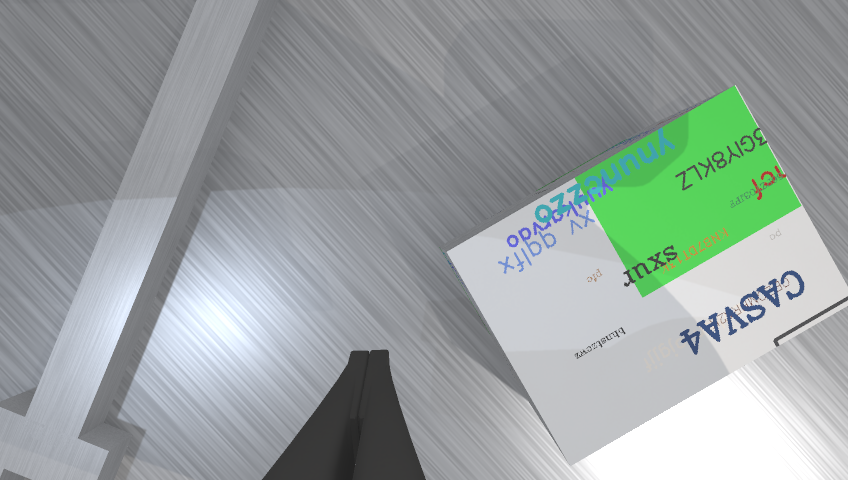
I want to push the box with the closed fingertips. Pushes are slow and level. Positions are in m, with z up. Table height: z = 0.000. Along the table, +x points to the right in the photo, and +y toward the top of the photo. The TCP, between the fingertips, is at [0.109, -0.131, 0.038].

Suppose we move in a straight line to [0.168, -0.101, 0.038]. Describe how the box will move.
It slides, and turns clockwise by about 10° (seen from above).

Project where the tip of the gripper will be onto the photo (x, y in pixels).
[552, 276]

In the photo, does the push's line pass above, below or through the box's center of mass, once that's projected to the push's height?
Above it
